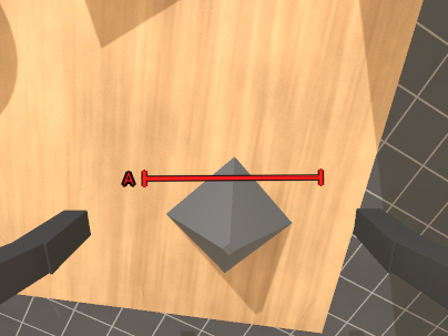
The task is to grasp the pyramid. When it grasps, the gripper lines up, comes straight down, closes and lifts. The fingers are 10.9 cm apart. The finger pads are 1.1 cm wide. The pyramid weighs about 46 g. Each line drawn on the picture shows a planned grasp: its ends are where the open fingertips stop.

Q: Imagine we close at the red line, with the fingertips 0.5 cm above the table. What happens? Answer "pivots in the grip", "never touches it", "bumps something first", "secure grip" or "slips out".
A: slips out
